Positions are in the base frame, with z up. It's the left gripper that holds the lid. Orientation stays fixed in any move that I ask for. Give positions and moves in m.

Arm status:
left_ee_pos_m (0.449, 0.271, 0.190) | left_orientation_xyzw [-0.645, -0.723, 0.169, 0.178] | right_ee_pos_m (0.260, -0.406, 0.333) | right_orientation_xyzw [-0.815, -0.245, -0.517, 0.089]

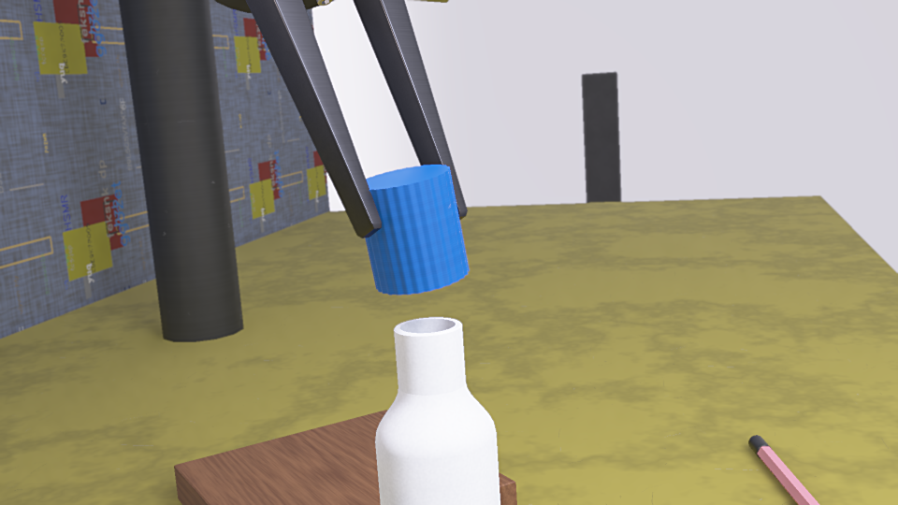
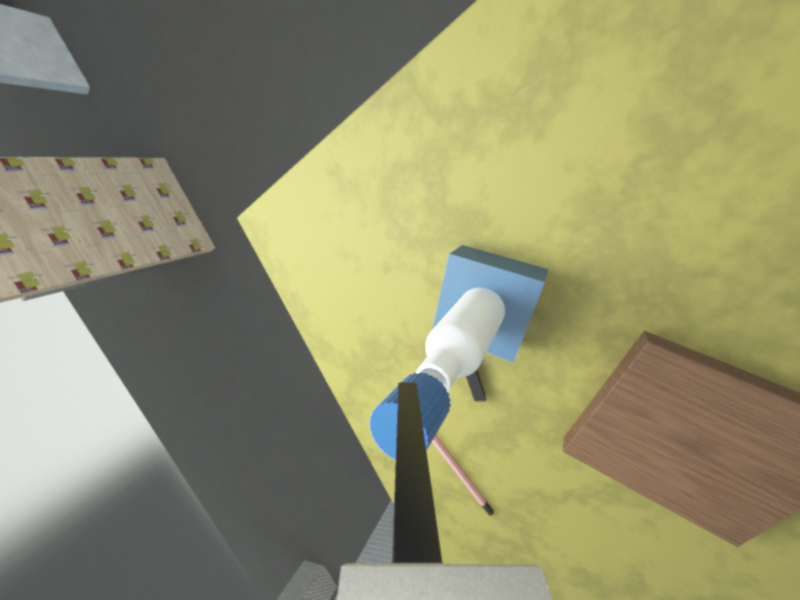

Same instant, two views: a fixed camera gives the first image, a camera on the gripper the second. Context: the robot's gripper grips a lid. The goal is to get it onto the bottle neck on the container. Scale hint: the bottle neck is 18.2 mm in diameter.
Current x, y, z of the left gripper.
(0.449, 0.271, 0.190)

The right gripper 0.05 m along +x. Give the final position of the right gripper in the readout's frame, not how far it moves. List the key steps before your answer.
Now at (0.260, -0.406, 0.333)
Move by (0.050, 0.000, 0.000)
x: 0.260 + 0.050 = 0.310
y: -0.406 + 0.000 = -0.406
z: 0.333 + 0.000 = 0.333
Answer: (0.310, -0.406, 0.333)

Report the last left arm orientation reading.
[-0.645, -0.723, 0.169, 0.178]
